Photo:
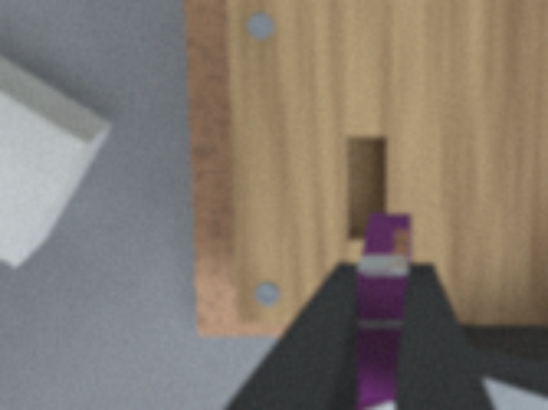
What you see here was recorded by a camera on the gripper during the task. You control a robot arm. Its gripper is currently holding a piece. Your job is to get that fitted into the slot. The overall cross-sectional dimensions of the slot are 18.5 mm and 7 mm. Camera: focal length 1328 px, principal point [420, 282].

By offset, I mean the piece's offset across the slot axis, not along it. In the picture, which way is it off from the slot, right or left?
right
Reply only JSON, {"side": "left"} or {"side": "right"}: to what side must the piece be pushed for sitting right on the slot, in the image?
{"side": "left"}
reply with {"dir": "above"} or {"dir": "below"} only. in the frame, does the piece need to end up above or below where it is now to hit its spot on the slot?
{"dir": "above"}
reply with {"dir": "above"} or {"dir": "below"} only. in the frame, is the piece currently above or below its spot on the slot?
{"dir": "below"}
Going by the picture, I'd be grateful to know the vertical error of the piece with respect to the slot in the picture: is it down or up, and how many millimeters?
Down, 3.3 mm
